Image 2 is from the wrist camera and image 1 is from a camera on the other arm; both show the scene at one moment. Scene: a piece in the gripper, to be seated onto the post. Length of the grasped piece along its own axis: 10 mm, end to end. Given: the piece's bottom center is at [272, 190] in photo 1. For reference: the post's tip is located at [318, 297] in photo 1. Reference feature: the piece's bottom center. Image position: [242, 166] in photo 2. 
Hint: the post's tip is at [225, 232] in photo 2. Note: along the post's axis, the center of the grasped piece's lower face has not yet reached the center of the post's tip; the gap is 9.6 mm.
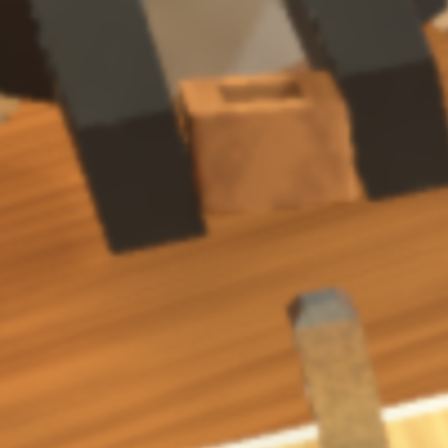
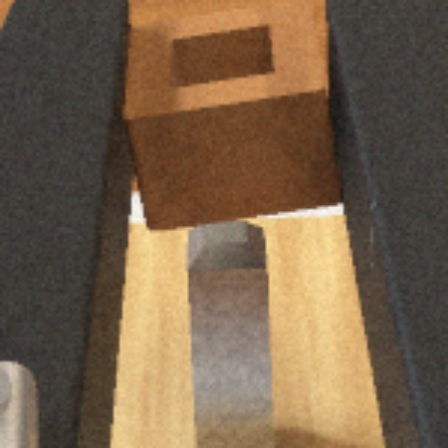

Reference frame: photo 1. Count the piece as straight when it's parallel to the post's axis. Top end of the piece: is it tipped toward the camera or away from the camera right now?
away
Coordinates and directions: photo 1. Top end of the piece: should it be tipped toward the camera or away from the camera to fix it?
toward
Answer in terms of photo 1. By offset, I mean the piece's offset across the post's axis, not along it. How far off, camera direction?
7 mm too far from the camera.
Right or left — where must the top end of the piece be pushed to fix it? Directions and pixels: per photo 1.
It must be pushed to the left.
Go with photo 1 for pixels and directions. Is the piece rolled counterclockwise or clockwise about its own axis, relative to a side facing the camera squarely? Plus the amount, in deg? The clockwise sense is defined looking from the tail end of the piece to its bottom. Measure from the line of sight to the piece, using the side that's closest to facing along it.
4° counterclockwise
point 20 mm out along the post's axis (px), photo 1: [272, 111]
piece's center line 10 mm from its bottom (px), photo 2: [221, 57]
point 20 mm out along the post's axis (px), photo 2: [216, 14]
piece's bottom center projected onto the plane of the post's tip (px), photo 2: [246, 274]
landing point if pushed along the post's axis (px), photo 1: [294, 276]
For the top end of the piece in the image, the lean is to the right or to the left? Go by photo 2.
left
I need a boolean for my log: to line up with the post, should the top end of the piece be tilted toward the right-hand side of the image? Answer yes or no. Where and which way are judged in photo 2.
yes
